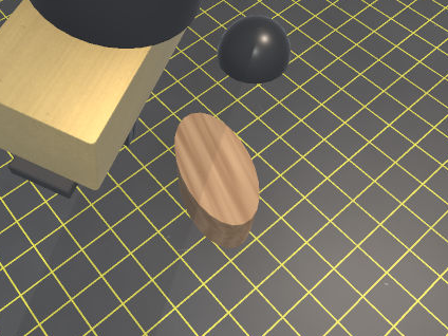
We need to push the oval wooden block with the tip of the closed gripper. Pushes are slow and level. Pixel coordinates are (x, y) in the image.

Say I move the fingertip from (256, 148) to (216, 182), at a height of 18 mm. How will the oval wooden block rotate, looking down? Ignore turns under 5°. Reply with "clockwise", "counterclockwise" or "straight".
straight
